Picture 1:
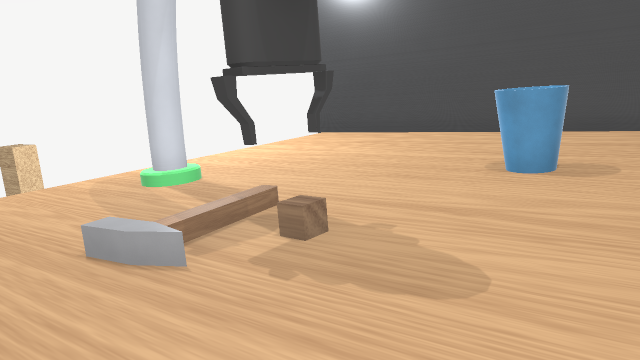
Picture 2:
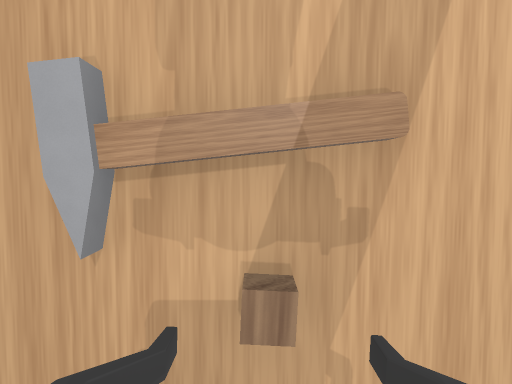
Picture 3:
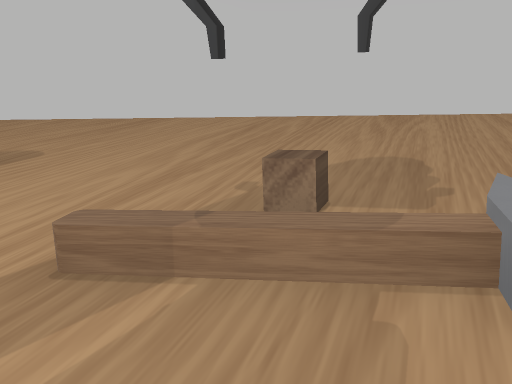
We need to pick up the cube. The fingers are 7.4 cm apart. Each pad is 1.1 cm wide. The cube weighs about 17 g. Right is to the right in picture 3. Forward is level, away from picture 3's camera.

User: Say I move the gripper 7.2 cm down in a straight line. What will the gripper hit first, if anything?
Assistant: Nothing
